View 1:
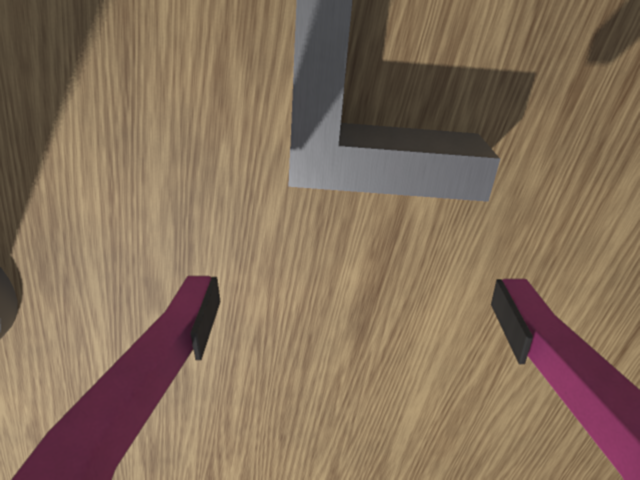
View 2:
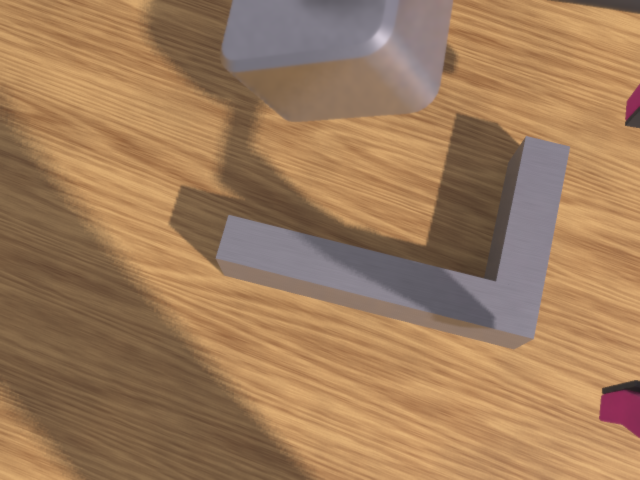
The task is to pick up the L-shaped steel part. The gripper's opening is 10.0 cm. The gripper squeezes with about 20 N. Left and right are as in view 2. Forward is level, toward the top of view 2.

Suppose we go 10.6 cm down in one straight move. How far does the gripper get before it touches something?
About 8.5 cm
